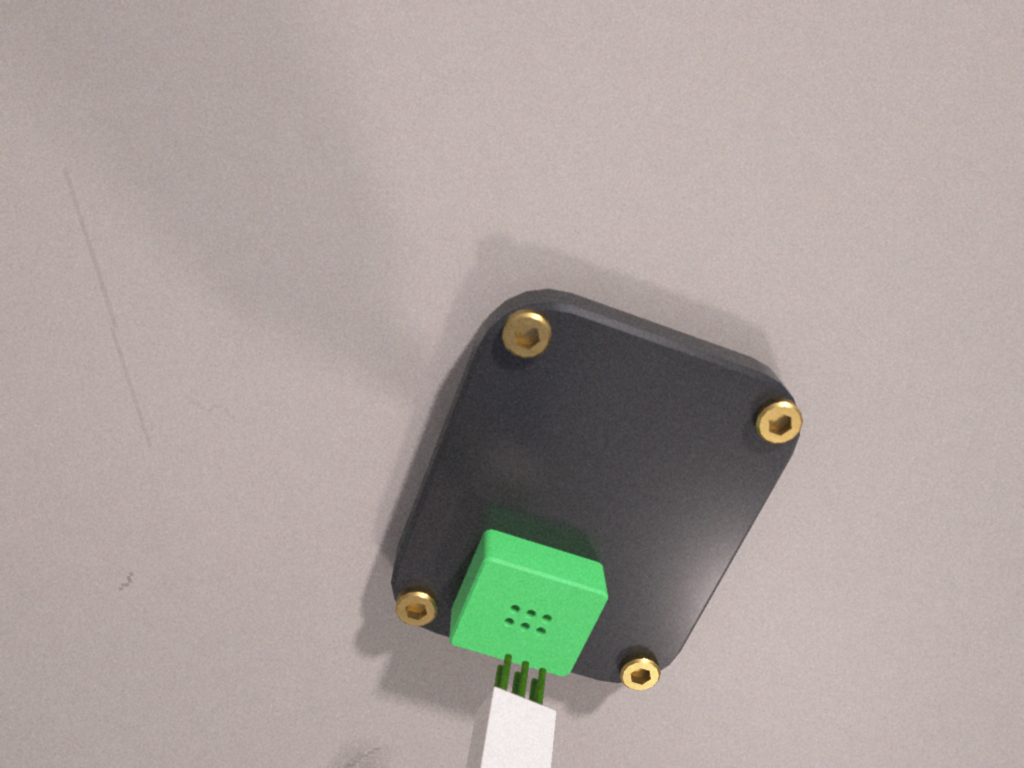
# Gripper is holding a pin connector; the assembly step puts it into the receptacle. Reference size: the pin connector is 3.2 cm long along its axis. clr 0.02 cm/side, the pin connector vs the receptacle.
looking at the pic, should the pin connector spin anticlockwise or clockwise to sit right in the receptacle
anticlockwise
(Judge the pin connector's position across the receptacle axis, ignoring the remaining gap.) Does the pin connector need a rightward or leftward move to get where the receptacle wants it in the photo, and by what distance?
Rightward, 1 mm
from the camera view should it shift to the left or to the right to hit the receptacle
to the right
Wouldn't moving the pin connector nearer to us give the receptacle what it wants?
No
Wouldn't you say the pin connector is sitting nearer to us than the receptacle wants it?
Yes
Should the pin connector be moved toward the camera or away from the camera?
away from the camera
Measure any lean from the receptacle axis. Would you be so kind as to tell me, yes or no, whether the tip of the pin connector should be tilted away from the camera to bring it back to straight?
Yes
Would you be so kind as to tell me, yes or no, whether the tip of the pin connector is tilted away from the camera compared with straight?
No
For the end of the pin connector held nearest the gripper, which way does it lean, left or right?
left
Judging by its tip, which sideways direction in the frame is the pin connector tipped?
Right
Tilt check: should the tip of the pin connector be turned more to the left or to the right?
left
